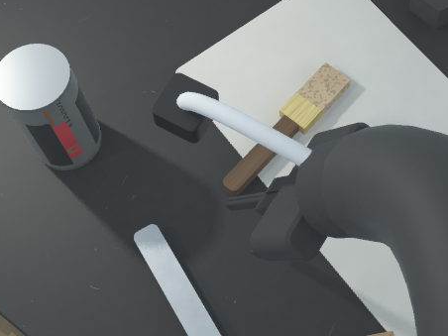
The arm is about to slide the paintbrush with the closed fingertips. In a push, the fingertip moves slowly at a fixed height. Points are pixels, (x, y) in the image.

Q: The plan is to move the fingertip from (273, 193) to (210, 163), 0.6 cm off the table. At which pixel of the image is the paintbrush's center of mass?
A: (290, 123)

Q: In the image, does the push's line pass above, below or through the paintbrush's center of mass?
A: Below it

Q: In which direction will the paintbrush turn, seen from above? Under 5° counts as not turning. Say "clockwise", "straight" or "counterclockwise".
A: clockwise
